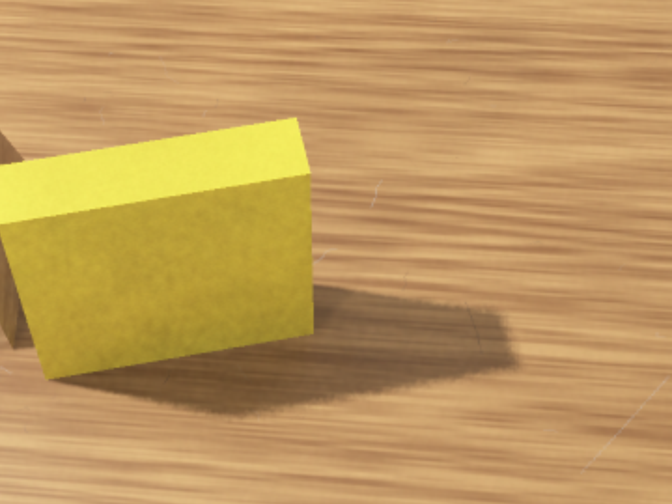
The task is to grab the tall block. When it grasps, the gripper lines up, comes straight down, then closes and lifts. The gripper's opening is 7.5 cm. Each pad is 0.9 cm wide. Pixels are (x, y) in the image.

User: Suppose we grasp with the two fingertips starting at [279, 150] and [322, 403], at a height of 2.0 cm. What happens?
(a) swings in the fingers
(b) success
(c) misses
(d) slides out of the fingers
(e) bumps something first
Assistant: b
